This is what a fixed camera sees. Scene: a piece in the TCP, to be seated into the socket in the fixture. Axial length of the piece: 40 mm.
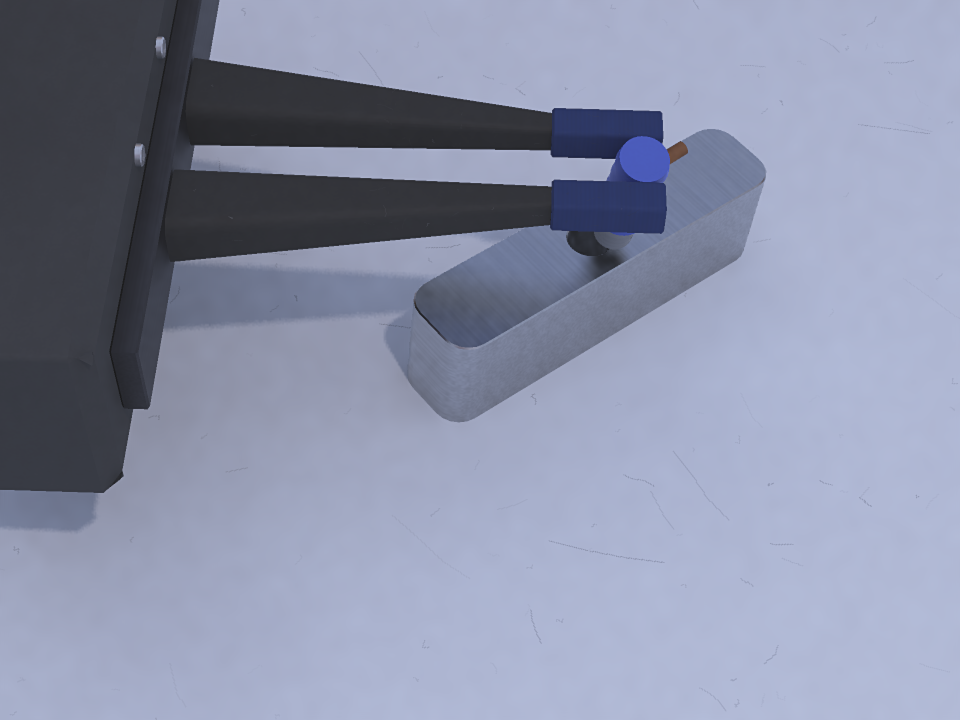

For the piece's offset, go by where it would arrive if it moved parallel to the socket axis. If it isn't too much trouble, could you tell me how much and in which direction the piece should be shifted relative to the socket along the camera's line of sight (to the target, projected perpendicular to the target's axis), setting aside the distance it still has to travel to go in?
0.6 mm away from the camera
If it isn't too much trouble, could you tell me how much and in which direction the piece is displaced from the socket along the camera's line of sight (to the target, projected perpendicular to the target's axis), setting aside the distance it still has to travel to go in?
0.6 mm toward the camera
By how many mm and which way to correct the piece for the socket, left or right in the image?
5.3 mm left
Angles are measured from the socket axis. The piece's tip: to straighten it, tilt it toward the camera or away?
Toward, by 16°.
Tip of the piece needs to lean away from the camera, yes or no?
No
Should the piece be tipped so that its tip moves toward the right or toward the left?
Its tip should move toward the right.
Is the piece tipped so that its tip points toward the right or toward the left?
Its tip points toward the left.
